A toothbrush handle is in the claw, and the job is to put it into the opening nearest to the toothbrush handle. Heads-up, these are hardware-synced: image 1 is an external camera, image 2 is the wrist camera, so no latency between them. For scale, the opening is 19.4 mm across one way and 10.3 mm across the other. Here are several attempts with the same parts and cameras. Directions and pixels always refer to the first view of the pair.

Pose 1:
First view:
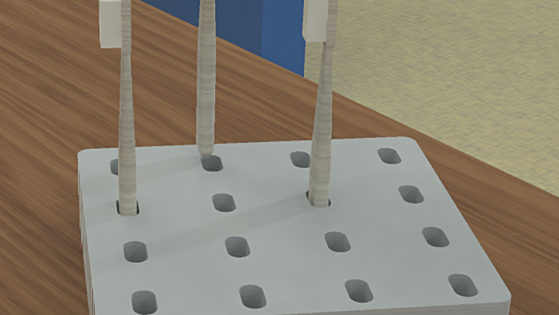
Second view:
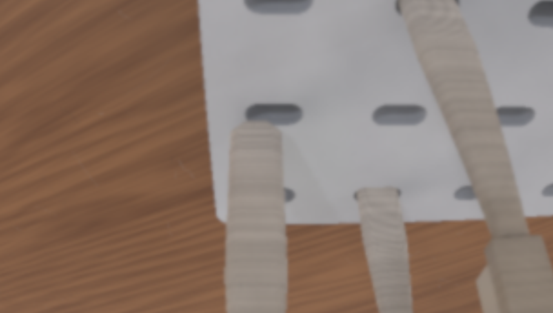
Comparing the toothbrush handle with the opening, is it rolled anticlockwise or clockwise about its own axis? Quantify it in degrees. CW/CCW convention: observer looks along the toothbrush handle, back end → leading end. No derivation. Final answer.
0°
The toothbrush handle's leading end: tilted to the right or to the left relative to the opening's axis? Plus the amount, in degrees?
0°
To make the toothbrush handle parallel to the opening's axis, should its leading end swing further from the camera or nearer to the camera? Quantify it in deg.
0°
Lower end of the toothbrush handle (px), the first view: (204, 153)

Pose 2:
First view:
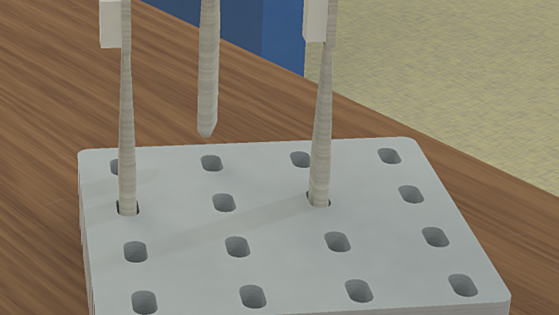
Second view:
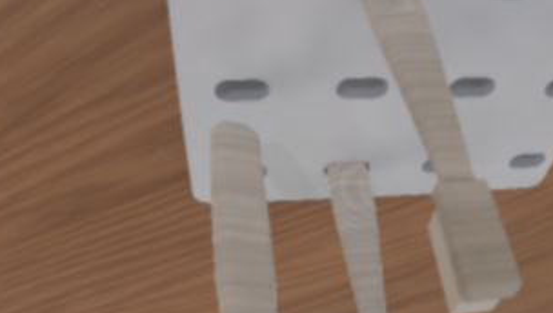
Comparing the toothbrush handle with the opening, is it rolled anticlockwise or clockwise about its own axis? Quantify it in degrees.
20° clockwise
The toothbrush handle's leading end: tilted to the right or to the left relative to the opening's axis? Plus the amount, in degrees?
0°
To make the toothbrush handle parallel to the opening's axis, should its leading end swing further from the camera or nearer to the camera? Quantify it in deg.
2° nearer
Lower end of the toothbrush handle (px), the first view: (206, 133)

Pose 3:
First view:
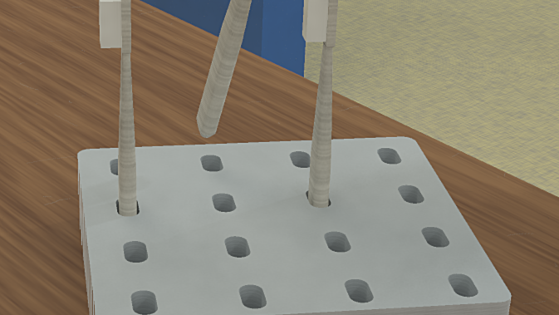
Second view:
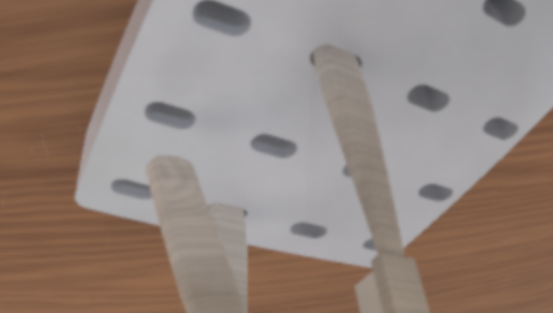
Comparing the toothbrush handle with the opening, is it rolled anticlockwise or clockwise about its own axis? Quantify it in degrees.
6° anticlockwise
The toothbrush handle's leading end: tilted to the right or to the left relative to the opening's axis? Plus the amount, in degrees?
13° left
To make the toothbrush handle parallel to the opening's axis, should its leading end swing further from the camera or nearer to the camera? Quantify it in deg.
8° nearer
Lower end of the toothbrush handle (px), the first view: (204, 131)

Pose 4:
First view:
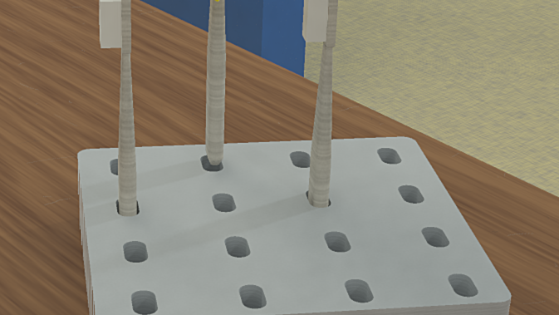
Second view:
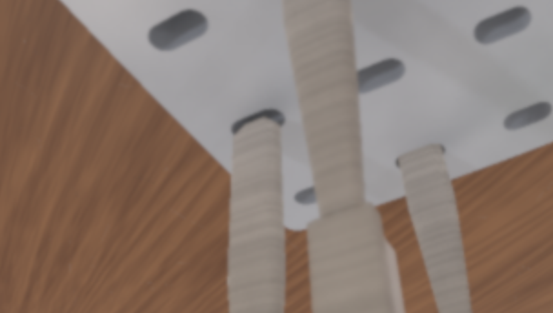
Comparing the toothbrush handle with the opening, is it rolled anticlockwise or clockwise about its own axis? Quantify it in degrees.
0°
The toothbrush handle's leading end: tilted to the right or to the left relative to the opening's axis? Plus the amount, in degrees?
0°
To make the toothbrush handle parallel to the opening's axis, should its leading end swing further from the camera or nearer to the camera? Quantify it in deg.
0°
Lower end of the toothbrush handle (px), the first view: (214, 160)

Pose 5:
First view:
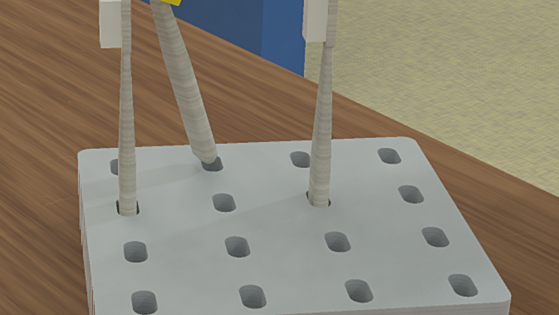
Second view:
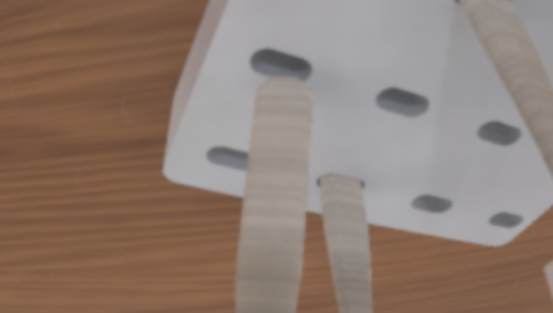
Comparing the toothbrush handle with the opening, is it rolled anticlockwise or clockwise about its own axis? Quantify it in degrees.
28° anticlockwise
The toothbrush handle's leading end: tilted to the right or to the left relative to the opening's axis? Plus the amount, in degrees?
16° right
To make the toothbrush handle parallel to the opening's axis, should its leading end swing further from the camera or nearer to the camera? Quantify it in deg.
2° nearer
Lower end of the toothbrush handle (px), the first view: (207, 159)
